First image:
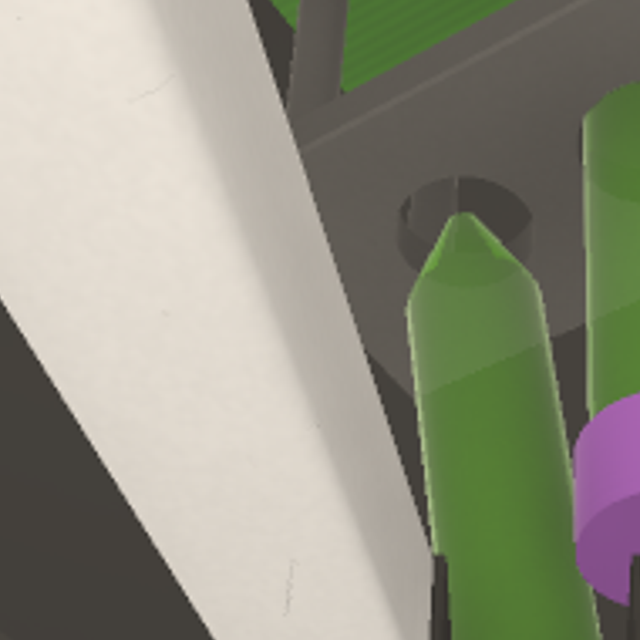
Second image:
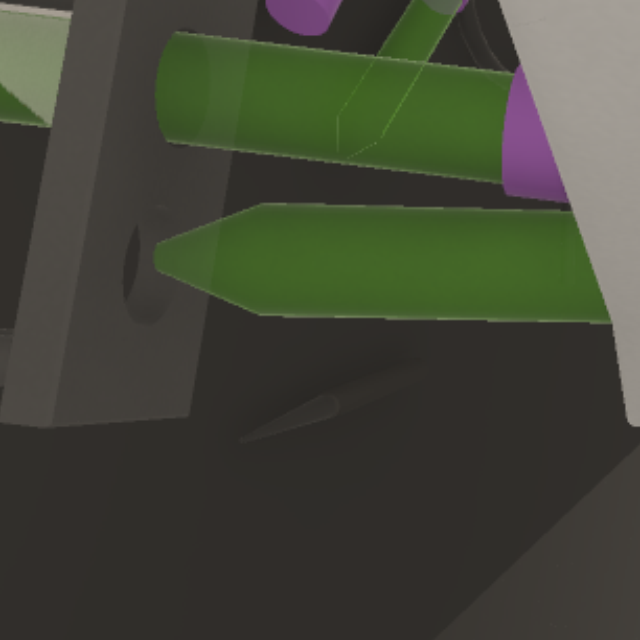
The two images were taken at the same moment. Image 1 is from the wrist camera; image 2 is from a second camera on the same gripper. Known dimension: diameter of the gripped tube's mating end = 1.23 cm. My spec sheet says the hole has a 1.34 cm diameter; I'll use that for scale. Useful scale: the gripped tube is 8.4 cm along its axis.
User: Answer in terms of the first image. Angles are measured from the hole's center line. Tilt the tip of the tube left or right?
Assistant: Right

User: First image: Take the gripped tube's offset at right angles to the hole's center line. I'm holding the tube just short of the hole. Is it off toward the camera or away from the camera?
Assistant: It's off toward the camera.

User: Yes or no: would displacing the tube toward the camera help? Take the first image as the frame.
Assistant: No

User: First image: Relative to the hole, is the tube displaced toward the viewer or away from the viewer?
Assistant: Toward the viewer
